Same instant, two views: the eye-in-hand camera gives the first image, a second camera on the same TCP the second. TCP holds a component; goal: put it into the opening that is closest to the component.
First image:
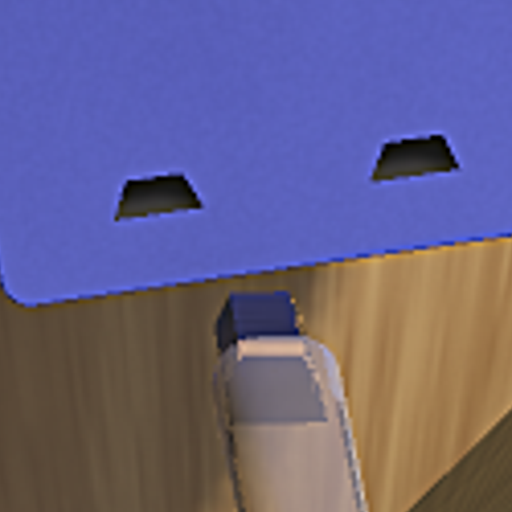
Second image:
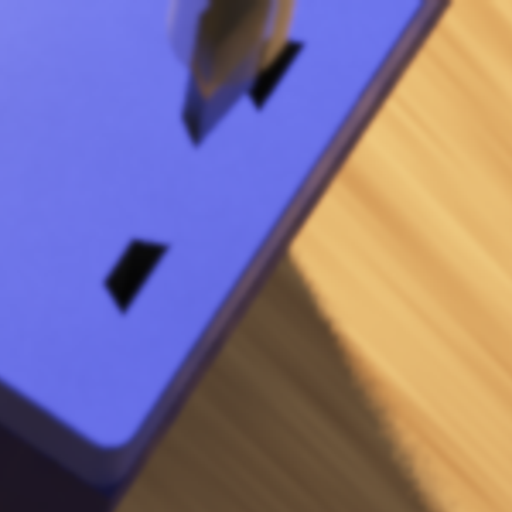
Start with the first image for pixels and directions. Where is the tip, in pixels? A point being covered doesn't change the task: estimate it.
(258, 306)
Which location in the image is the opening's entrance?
(156, 195)
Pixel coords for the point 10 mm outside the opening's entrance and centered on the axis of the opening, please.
(161, 239)
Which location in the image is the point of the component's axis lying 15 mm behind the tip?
(276, 391)
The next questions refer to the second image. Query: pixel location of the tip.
(211, 109)
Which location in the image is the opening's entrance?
(132, 270)
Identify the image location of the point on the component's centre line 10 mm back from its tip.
(223, 51)
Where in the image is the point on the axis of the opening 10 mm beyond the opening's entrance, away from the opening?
(140, 232)
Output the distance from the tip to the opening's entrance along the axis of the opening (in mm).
23.4
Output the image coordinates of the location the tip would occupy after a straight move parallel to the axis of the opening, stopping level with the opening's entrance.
(183, 217)
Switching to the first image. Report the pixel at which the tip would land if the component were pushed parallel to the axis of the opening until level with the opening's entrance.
(234, 196)
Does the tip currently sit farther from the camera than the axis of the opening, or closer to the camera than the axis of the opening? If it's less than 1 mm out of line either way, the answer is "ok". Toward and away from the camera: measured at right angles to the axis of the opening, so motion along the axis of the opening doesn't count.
Farther
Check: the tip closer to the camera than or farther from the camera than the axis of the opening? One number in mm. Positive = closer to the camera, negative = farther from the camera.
-1.4
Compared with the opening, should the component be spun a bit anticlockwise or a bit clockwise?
anticlockwise
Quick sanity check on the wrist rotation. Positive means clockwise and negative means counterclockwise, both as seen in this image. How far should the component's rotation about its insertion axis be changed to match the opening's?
-7°
